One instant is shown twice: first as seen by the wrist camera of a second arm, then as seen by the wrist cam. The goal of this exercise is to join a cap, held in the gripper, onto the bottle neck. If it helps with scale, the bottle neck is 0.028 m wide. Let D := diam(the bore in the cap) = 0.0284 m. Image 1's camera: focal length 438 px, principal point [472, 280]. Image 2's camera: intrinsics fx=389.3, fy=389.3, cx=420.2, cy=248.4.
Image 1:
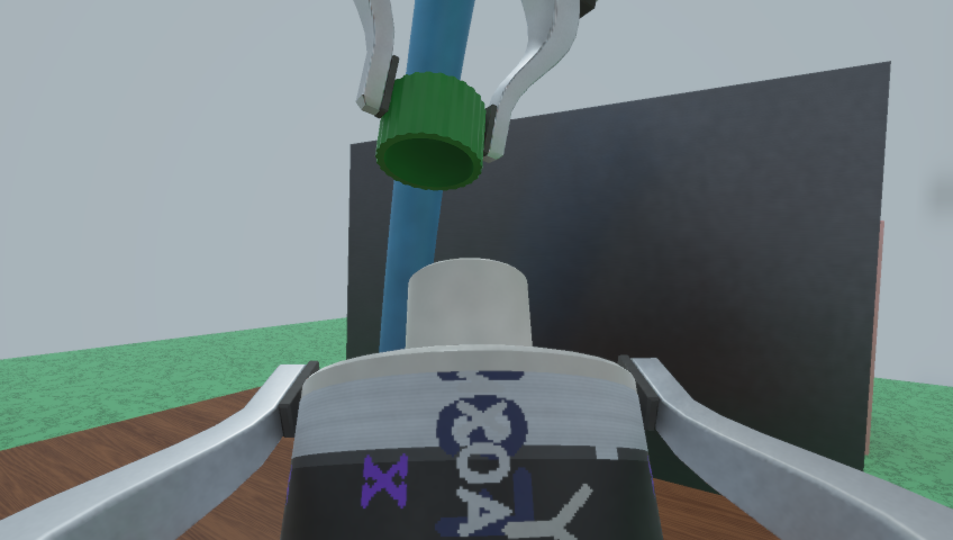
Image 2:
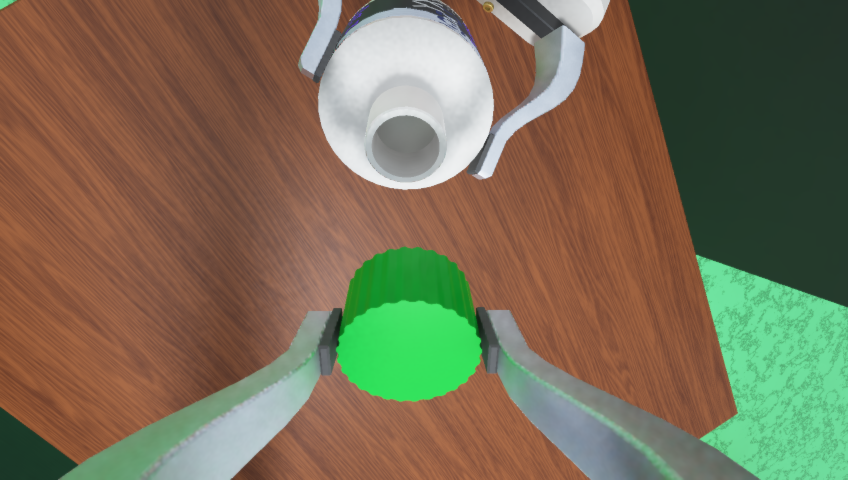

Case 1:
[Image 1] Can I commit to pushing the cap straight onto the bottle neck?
Not yet. Tilt the cap's back end 4 degrees left and 8 degrees away from the camera, pivoting on its leading end. Move the cap 10.8 mm right and 16.5 mm toward the camera. Then guide it straight on.
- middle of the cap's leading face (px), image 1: [429, 165]
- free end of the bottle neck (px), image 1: [467, 284]
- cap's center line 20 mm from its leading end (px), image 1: [434, 111]
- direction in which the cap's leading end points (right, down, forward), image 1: [-0.06, 0.96, -0.29]
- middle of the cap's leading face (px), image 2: [409, 297]
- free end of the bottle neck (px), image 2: [405, 148]
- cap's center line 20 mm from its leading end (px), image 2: [409, 353]
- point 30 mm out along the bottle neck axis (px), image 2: [404, 199]
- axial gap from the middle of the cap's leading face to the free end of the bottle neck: 49.0 mm
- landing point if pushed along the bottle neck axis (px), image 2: [409, 196]
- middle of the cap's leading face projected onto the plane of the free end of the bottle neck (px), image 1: [425, 309]
